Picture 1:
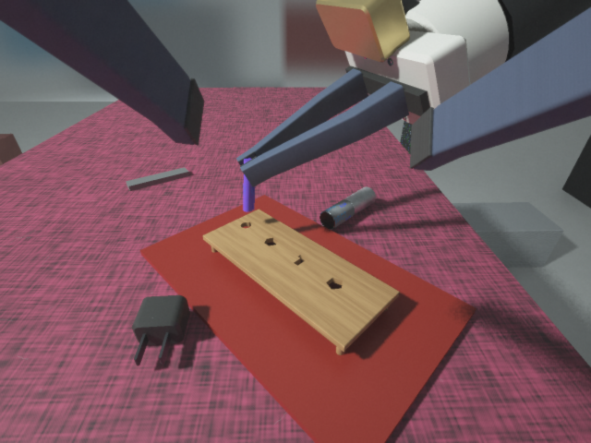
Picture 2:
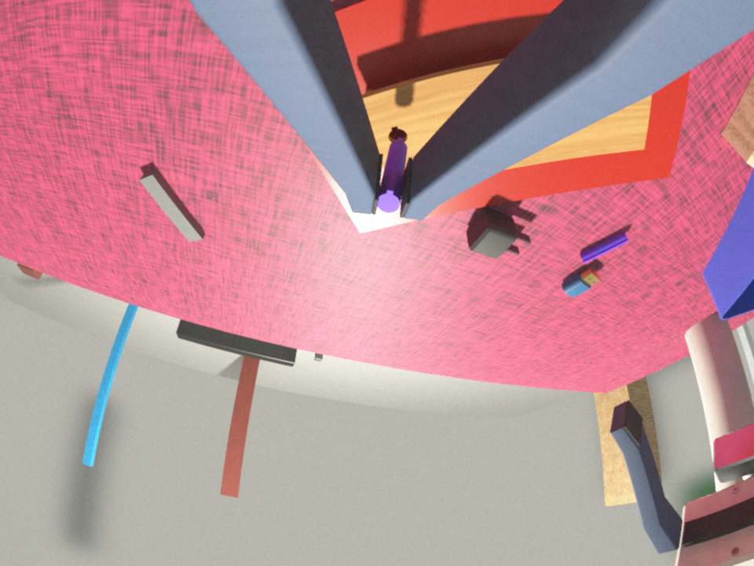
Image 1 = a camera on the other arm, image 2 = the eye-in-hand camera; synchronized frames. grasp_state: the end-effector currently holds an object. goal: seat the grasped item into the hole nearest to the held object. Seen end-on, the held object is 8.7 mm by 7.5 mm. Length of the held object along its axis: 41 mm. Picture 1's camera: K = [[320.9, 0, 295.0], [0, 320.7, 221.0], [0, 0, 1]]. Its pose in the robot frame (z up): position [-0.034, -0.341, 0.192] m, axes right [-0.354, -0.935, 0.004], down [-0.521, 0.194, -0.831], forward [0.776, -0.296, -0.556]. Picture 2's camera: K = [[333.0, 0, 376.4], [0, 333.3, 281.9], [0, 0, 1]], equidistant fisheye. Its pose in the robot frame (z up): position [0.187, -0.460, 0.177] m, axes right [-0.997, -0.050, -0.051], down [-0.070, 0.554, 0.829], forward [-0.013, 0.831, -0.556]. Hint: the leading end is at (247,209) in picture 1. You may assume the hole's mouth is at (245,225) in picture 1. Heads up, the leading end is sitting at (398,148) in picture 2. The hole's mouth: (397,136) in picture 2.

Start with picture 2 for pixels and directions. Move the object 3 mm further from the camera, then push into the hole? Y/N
No. Swing the object's rear end 4° to the right and 7° further from the camera, pivoting on its leading end. Roll it 27° anticlockwise, as seen from its rear end. Then make that move, and push it straight in.
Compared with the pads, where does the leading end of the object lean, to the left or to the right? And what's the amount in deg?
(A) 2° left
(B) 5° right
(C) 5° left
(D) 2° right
B
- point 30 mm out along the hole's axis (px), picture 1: (242,192)
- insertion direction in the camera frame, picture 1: [0.00, 0.83, 0.56]
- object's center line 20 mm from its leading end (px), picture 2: (394,171)
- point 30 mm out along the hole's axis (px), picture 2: (397,176)
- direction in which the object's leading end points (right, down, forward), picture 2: [0.13, -0.75, 0.65]
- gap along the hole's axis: 14 mm
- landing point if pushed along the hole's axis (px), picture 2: (398,131)
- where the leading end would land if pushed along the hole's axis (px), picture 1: (249,224)
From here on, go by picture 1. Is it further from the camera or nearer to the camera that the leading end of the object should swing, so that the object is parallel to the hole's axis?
further
